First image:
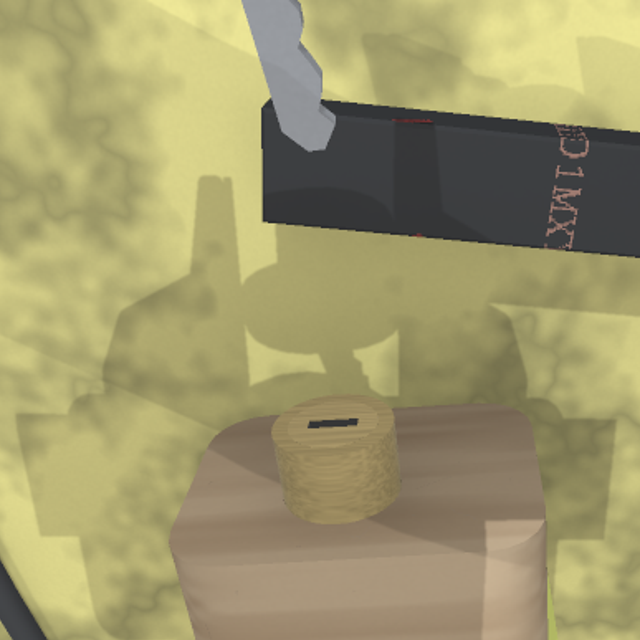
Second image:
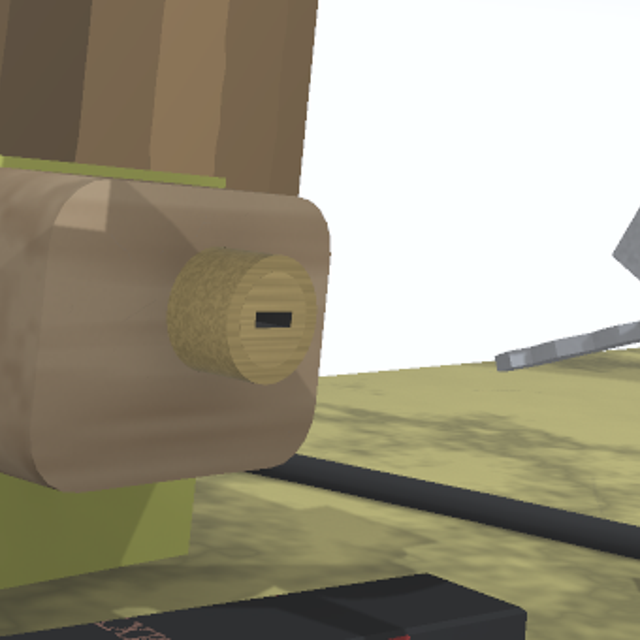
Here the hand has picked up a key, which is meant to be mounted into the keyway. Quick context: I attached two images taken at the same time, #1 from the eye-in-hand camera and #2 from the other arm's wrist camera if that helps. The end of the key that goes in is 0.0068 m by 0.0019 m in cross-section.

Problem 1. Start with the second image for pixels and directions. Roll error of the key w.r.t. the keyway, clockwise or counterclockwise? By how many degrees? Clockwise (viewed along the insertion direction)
0.0°

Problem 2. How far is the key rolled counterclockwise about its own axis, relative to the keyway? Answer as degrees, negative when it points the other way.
0.0

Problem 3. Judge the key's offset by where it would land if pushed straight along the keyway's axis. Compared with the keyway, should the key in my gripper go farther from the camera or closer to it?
It should go farther from the camera.

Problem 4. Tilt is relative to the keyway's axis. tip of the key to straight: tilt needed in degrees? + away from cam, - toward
+1.6°

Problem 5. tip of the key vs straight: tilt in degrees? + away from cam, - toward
-1.6°

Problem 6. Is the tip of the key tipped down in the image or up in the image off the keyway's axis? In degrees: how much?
Down, 20.2°

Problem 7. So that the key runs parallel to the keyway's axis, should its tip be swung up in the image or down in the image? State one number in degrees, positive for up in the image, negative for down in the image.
20.2

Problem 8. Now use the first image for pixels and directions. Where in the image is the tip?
[317, 145]

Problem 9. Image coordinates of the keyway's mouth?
[333, 423]

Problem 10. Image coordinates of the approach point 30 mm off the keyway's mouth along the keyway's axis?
[301, 215]

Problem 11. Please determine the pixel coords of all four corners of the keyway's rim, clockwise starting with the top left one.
[309, 421], [358, 418], [357, 425], [307, 428]

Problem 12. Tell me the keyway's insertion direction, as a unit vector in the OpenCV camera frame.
[0.06, 0.87, 0.48]

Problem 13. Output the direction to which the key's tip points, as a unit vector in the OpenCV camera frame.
[0.13, 0.65, 0.75]

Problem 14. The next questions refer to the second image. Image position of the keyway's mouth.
[273, 319]

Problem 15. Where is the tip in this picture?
[500, 363]

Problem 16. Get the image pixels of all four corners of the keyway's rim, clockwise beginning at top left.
[256, 311], [292, 311], [290, 327], [254, 328]

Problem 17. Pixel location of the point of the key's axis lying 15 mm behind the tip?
[616, 336]

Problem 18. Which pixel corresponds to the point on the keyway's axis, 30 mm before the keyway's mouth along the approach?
[457, 352]

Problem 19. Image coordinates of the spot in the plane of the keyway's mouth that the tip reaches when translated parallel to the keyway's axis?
[257, 320]

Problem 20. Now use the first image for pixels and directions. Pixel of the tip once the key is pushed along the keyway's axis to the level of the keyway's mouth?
[355, 422]

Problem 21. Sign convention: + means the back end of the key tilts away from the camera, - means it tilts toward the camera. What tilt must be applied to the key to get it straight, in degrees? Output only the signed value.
+19.0

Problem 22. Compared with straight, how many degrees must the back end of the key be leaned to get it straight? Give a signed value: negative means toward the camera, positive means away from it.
+19.0°

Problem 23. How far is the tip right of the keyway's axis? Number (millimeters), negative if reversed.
3.0
